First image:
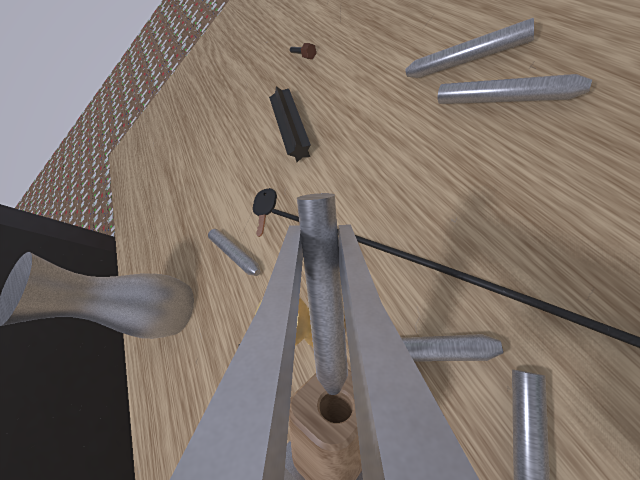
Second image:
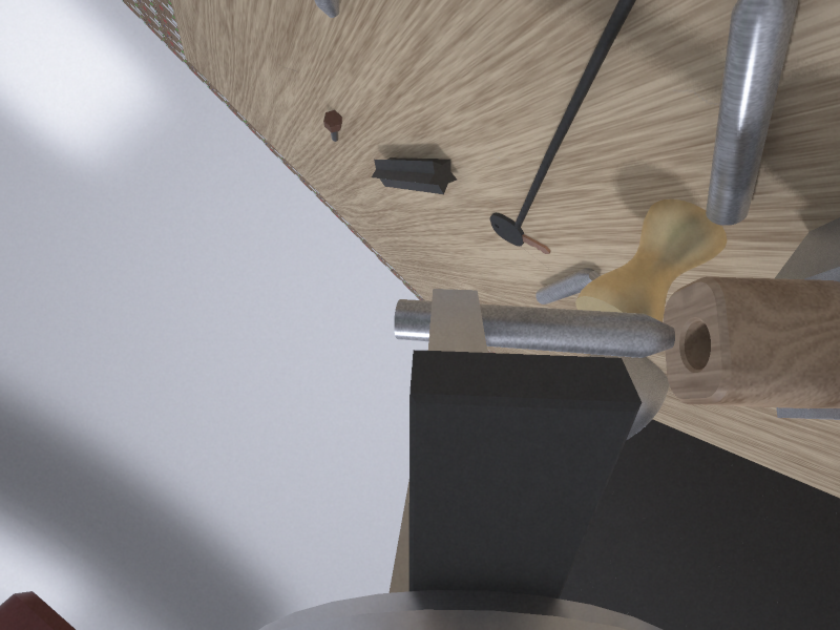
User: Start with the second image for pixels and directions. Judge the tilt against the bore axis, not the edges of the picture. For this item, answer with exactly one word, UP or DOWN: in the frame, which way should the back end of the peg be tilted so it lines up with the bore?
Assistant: DOWN

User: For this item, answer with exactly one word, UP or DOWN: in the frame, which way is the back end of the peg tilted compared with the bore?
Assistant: UP

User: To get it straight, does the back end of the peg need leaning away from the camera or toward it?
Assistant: Toward the camera

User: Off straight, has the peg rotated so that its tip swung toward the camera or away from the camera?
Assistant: Toward the camera

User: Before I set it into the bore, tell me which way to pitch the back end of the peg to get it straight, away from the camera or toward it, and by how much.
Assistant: Toward the camera by 10°

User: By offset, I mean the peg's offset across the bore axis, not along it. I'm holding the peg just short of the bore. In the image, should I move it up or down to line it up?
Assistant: down

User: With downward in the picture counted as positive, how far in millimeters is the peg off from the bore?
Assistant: -1.9 mm

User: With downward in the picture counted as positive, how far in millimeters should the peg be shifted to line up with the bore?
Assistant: +1.9 mm

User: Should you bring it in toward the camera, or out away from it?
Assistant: In toward the camera
